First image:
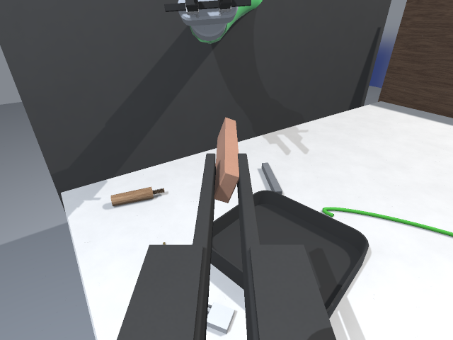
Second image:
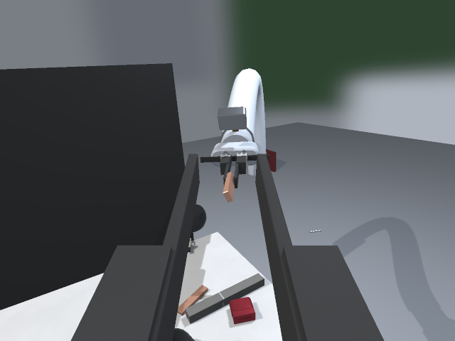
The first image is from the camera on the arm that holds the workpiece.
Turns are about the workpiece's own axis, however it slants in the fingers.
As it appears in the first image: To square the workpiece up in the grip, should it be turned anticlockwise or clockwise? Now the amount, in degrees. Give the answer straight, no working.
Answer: 20 degrees anticlockwise
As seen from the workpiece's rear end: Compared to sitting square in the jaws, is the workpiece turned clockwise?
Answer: yes
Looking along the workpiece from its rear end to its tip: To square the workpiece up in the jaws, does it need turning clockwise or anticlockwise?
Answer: anticlockwise
